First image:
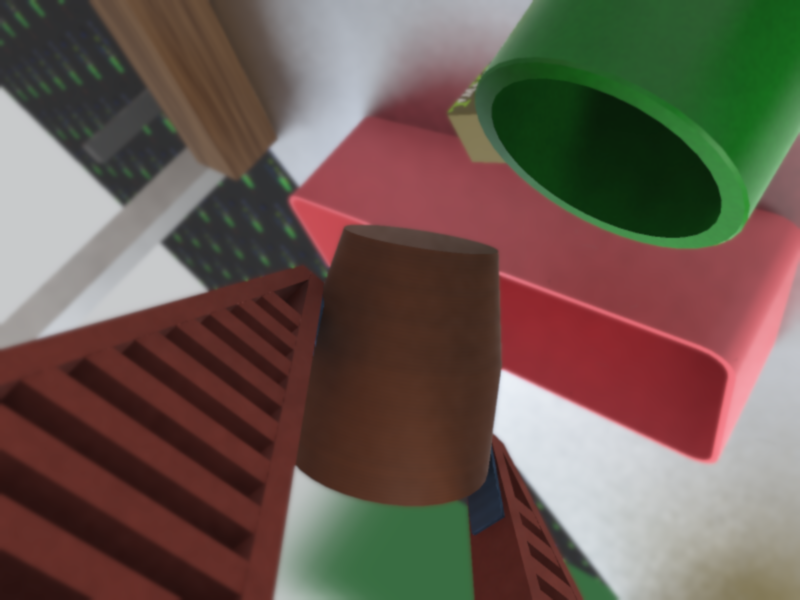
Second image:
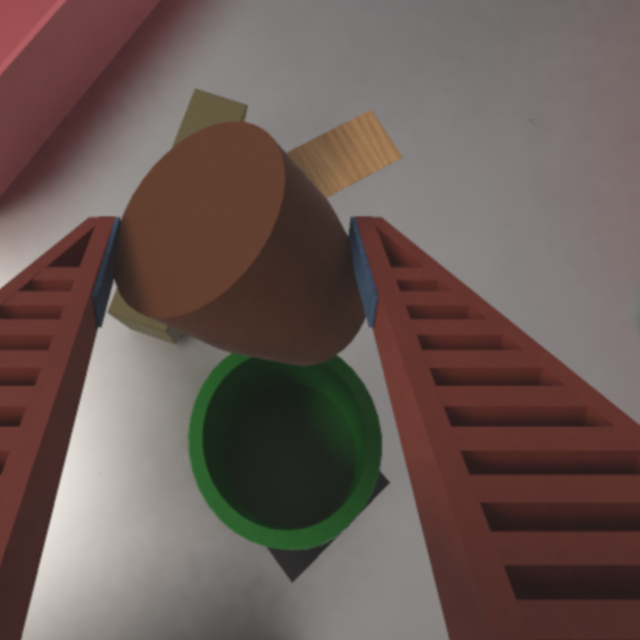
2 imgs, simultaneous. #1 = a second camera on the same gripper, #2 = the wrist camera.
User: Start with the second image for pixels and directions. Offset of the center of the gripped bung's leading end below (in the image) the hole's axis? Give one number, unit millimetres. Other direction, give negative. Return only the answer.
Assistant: -22.2
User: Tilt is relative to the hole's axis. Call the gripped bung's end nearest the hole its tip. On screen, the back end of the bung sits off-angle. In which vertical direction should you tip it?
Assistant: Down
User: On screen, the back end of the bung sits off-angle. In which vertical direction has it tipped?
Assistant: Up
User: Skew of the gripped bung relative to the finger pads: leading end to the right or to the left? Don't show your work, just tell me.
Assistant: Right
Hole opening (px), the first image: (597, 165)
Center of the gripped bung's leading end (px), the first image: (421, 238)
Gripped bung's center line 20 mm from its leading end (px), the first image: (402, 354)
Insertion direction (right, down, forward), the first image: [0.55, -0.83, 0.13]
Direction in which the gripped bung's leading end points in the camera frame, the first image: [0.15, -0.97, -0.21]
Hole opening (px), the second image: (283, 434)
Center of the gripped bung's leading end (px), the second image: (312, 301)
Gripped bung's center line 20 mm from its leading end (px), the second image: (255, 258)
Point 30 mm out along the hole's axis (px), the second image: (275, 413)
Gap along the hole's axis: 18.2 mm
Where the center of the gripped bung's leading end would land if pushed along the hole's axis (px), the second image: (312, 326)
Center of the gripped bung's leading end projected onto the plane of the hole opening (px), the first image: (480, 149)
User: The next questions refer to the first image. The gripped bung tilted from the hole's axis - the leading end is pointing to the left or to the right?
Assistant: Left
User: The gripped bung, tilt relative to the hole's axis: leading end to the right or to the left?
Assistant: Left
